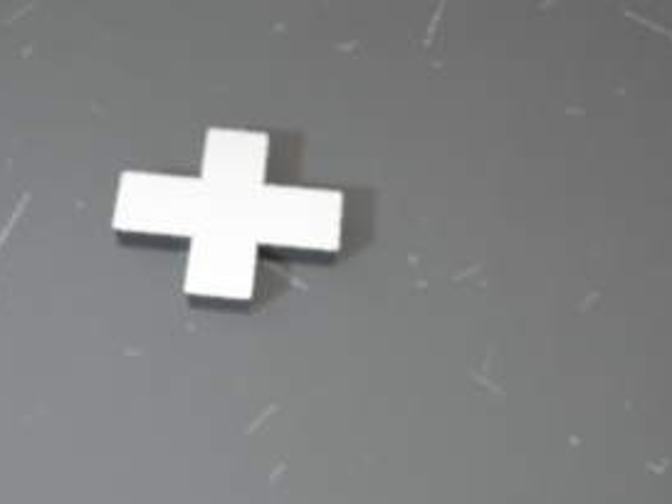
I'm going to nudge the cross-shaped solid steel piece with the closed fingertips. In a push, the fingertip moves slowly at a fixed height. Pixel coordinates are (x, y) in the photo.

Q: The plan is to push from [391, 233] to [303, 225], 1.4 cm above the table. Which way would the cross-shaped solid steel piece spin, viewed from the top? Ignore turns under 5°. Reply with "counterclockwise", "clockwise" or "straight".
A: straight
